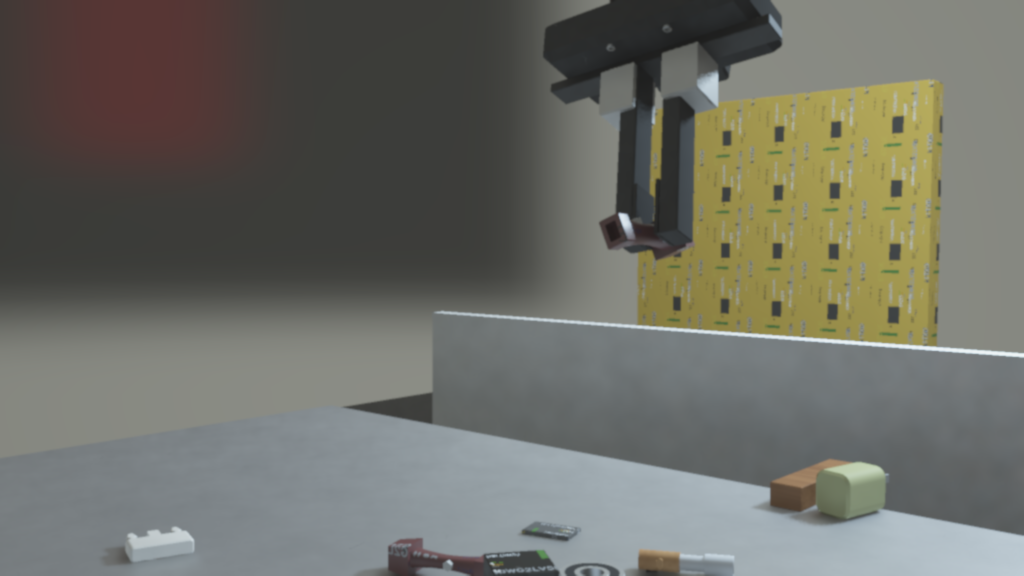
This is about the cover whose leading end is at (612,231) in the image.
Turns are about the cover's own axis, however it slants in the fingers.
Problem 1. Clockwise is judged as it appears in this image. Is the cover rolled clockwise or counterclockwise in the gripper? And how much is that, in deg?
13.6° counterclockwise

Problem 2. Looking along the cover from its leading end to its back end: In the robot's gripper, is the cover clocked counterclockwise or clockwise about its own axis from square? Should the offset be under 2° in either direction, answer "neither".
counterclockwise

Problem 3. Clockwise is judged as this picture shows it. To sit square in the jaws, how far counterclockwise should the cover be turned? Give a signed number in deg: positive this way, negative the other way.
-13.6
